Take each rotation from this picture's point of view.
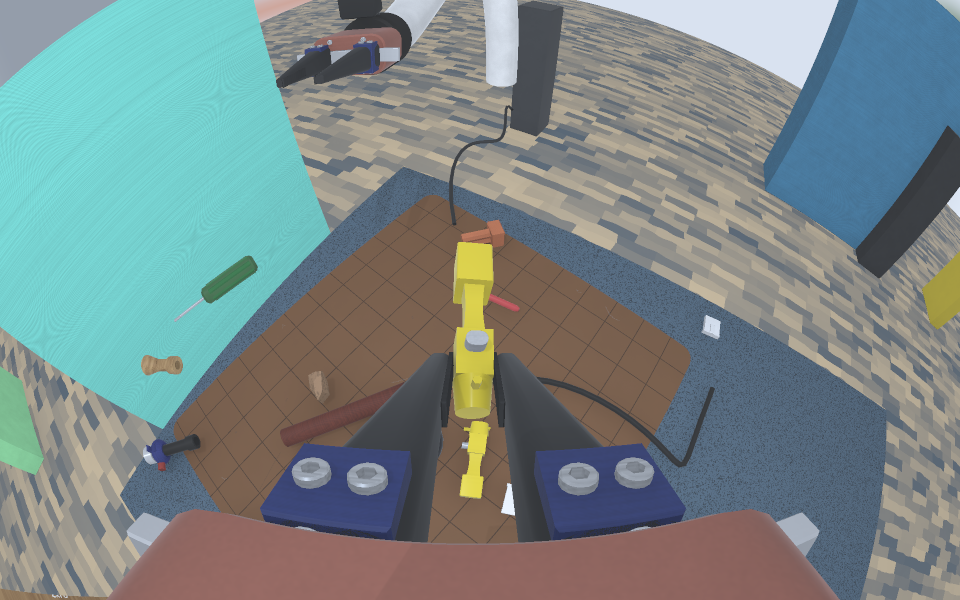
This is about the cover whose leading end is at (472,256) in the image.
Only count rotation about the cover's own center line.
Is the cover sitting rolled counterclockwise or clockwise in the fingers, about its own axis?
Clockwise
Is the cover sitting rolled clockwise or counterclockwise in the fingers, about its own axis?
Clockwise
